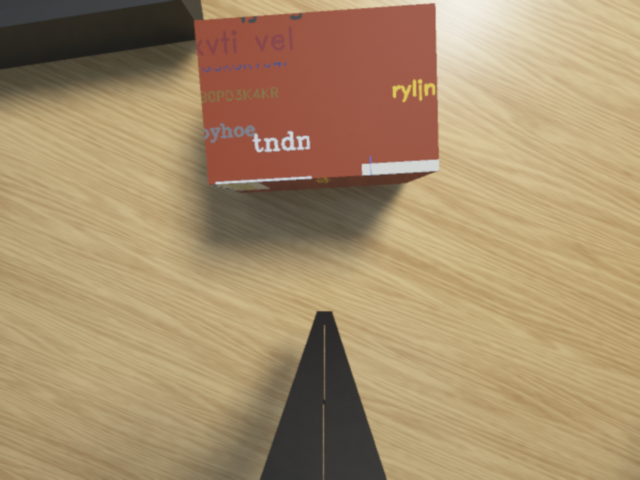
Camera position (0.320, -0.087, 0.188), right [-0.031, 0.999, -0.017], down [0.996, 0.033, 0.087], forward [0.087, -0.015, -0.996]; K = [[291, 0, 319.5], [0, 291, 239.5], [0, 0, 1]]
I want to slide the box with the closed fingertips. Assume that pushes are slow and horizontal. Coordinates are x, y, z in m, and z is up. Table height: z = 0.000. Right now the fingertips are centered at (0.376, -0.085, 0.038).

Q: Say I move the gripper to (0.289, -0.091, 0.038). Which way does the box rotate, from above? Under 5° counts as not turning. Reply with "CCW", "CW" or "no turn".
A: no turn
